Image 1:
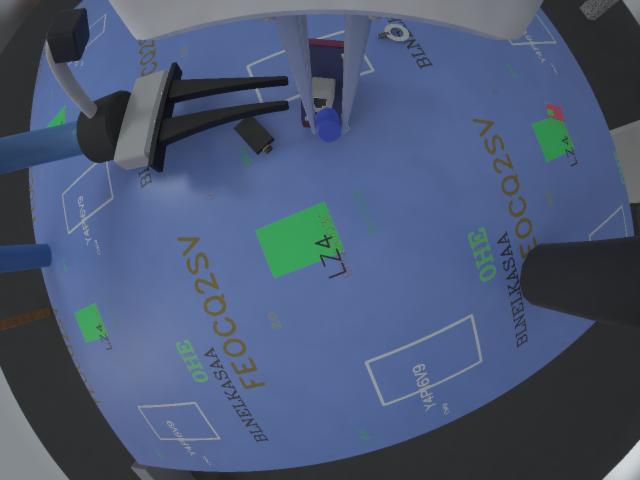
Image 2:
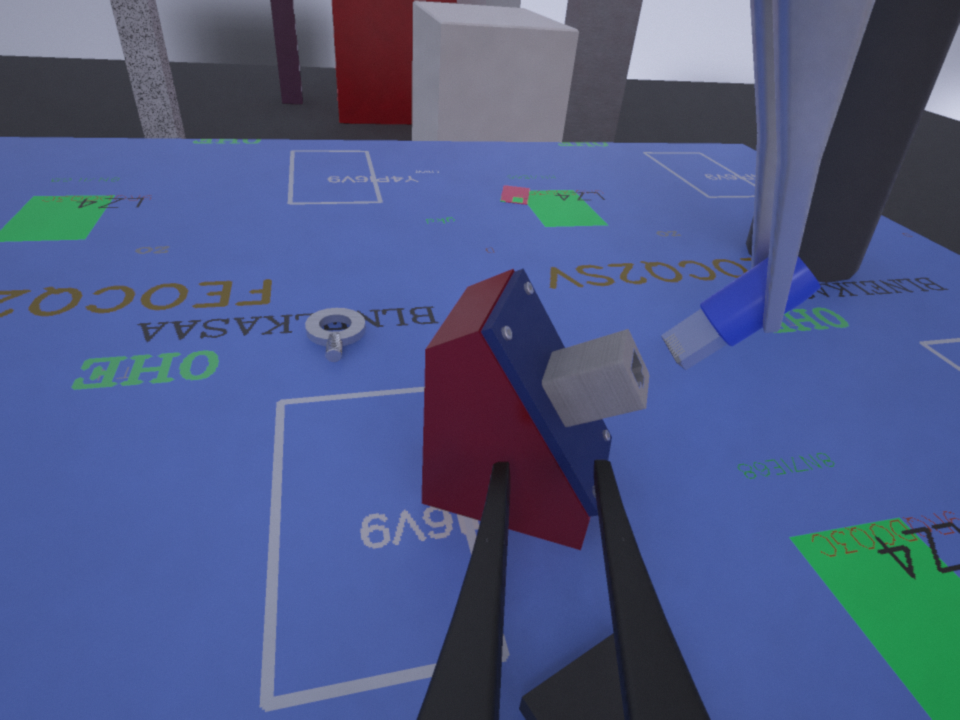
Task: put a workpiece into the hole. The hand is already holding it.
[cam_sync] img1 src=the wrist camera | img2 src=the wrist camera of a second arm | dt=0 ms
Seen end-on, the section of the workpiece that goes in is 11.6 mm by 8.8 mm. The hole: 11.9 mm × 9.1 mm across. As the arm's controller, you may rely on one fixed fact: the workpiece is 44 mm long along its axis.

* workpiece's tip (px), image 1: (325, 111)
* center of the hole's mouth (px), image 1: (318, 101)
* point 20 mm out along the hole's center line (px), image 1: (314, 114)
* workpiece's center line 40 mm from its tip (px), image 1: (329, 129)
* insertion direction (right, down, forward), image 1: [0.16, -0.82, 0.54]
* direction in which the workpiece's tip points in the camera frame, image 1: [-0.04, -0.67, 0.74]
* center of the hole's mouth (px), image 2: (636, 368)
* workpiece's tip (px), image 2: (672, 353)
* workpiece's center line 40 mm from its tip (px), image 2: (792, 275)
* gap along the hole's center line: 10.4 mm
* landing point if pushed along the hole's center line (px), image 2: (640, 361)
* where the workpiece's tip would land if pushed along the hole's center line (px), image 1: (327, 105)
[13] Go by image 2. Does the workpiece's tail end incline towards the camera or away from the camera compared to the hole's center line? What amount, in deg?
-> away, 1 degree
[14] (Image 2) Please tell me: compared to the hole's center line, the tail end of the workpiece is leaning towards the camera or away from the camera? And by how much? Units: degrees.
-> away, 1 degree
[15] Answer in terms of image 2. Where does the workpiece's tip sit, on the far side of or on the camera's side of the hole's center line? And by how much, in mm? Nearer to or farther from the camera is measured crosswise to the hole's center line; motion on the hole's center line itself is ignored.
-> far side, 7.2 mm
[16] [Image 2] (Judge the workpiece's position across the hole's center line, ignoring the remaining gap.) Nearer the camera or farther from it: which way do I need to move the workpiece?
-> Nearer the camera.
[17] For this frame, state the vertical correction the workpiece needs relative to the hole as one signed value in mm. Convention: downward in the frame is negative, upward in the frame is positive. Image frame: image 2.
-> -1.6 mm
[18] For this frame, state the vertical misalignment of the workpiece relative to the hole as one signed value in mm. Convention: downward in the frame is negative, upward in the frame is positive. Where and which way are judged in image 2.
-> +1.6 mm
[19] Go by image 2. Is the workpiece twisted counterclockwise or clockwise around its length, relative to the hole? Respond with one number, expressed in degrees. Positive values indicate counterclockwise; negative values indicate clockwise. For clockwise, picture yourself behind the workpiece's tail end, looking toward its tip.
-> 32
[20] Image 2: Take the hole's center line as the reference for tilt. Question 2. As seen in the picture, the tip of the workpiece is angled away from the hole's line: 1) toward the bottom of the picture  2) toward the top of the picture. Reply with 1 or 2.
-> 1
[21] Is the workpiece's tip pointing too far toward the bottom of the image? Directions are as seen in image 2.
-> Yes
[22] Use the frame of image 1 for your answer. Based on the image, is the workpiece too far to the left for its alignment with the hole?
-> No
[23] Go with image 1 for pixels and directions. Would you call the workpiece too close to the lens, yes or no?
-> No
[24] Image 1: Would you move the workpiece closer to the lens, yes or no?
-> Yes
